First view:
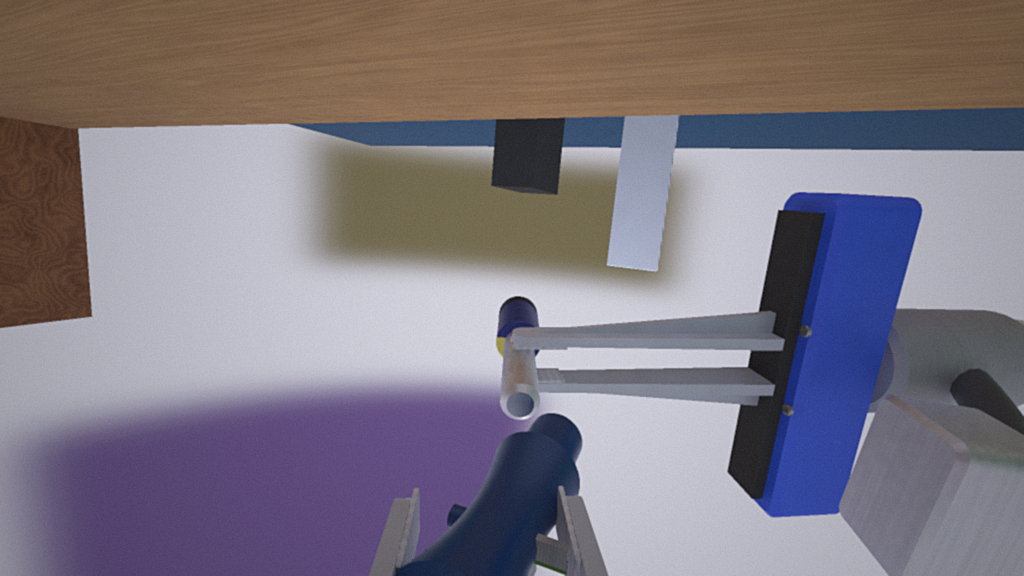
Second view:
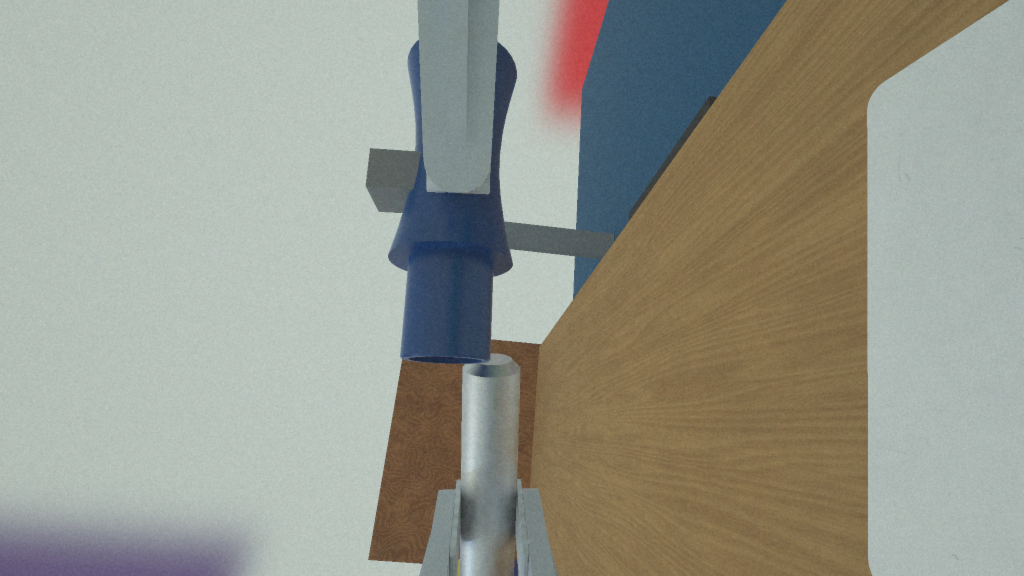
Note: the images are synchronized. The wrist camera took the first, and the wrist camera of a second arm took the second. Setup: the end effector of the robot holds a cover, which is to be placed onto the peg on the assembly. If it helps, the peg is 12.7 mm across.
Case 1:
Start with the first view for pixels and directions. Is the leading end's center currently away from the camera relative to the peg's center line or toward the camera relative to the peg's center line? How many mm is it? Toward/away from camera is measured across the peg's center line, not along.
Away, 10.6 mm

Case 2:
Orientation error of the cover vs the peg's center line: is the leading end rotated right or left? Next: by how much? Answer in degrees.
Right, 22°

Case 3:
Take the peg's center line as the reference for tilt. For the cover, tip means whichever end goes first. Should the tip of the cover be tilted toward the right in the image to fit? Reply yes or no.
no

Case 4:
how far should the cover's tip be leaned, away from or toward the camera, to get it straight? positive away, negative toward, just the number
-5°

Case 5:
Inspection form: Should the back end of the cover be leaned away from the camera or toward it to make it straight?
The back end should be leaned 5° away from the camera.
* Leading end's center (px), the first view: (556, 437)
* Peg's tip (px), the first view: (520, 404)
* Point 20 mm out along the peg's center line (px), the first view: (521, 442)
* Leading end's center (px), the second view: (445, 360)
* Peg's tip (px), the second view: (491, 358)
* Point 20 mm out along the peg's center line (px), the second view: (494, 267)
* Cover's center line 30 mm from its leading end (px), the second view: (454, 213)
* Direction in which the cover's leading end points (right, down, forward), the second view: [-0.02, 0.97, -0.25]
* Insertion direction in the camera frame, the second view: [-0.03, 0.99, 0.13]
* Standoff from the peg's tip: 3.2 mm
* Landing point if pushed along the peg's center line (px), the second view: (445, 376)
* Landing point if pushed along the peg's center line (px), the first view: (555, 431)
